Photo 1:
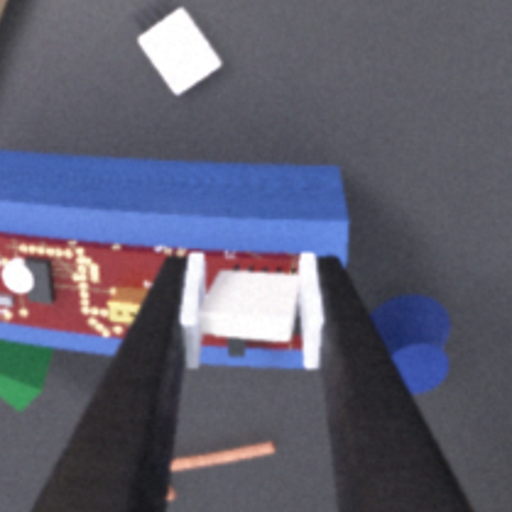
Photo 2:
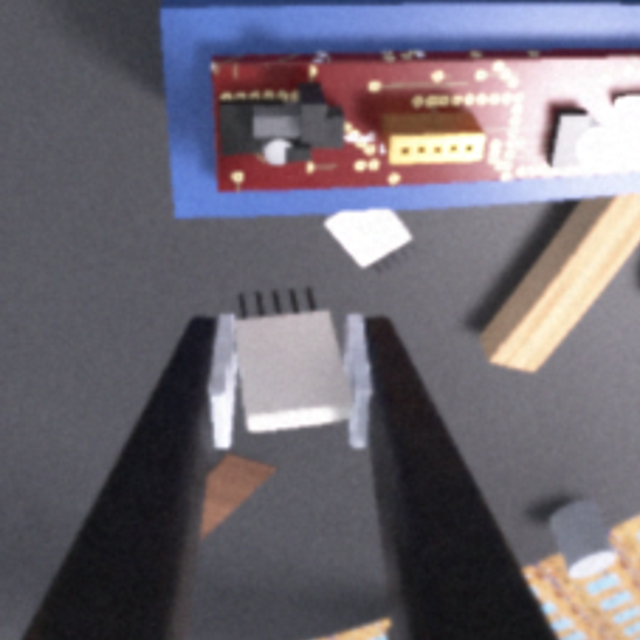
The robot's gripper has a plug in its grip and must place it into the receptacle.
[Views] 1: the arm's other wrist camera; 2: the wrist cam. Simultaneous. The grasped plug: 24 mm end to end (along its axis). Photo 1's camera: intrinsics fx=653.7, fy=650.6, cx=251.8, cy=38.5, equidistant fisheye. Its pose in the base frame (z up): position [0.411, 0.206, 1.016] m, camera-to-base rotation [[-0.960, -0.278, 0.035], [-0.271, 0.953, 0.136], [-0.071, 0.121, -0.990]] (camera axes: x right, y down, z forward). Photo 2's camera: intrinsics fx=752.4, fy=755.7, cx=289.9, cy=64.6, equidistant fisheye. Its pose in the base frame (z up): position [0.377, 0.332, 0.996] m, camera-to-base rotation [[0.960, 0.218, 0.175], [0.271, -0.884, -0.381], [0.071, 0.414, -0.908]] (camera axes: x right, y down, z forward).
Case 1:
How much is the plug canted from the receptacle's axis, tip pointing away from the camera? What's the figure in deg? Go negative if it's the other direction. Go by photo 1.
3
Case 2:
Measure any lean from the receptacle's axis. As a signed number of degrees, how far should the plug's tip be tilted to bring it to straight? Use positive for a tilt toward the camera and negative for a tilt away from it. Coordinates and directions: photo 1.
+3°
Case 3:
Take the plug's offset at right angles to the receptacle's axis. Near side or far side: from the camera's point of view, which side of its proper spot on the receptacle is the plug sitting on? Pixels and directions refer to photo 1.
Near side
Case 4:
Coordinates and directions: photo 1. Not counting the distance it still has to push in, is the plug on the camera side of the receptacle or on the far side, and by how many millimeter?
On the camera side, 24.3 mm.
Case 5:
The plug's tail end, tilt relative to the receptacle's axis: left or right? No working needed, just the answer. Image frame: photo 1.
left
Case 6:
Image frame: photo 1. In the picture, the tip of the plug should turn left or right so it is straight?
left
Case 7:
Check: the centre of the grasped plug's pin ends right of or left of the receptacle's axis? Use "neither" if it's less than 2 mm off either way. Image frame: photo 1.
right
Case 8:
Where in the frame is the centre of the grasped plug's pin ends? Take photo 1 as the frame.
(265, 268)
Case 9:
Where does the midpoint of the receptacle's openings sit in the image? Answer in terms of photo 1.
(143, 315)
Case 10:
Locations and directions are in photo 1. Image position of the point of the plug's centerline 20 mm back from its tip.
(246, 317)
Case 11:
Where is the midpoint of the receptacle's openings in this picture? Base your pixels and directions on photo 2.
(437, 149)
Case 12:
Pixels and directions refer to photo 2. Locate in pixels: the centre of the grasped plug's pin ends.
(274, 292)
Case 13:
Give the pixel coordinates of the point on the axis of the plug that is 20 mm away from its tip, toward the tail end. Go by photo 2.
(296, 397)
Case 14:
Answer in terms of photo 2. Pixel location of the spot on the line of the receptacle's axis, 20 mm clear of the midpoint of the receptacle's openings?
(473, 227)
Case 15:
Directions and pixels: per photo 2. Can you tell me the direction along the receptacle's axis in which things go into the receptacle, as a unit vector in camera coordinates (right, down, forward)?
[-0.07, -0.41, 0.91]
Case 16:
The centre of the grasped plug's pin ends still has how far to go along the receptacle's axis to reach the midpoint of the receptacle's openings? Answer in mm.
9.9 mm
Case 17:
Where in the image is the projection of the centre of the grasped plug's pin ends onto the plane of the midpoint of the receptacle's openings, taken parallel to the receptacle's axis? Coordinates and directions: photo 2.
(271, 251)
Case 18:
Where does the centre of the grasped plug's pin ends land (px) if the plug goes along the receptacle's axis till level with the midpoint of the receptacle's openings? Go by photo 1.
(268, 245)
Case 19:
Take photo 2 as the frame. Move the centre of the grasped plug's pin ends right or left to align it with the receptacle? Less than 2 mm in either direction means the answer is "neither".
right
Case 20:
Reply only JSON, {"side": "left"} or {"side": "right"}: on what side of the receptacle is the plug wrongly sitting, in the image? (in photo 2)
{"side": "left"}
